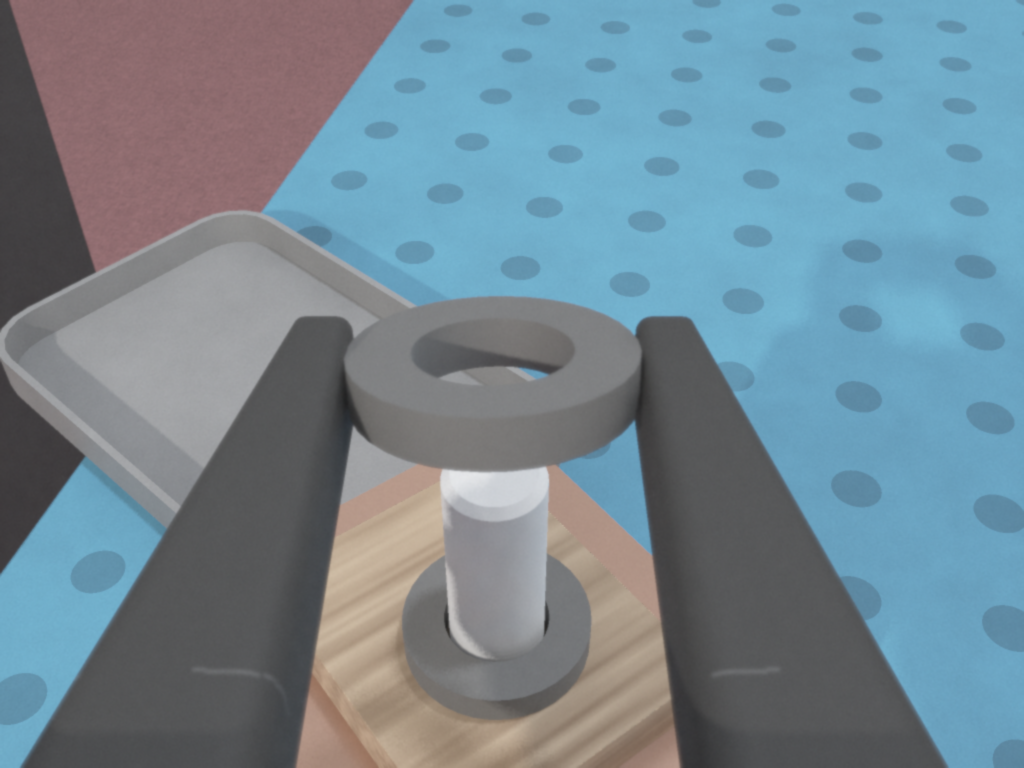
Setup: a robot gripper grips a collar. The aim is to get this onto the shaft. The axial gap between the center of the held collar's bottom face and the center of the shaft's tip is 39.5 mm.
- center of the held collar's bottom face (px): [494, 400]
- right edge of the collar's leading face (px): [638, 396]
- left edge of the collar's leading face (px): [350, 404]
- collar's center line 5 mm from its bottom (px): [493, 363]
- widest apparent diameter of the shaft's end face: 90 px
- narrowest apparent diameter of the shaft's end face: 66 px
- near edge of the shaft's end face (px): [494, 507]
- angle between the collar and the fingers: 104.0°
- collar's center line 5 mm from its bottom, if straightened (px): [493, 370]
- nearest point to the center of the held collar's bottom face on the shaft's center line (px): [491, 280]
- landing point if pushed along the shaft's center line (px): [497, 593]
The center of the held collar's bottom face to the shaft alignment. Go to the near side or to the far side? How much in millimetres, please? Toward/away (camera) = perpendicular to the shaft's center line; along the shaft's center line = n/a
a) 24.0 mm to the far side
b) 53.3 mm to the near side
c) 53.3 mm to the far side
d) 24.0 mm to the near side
a
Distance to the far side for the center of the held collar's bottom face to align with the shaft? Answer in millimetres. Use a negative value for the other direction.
24.0
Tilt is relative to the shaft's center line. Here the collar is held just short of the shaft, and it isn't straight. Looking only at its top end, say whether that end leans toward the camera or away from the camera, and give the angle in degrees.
Away from the camera, 17.3°
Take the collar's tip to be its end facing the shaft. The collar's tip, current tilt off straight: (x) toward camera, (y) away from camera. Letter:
x
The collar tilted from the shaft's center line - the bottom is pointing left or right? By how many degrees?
0.7° right
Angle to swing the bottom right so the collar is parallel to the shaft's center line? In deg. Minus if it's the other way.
-0.7
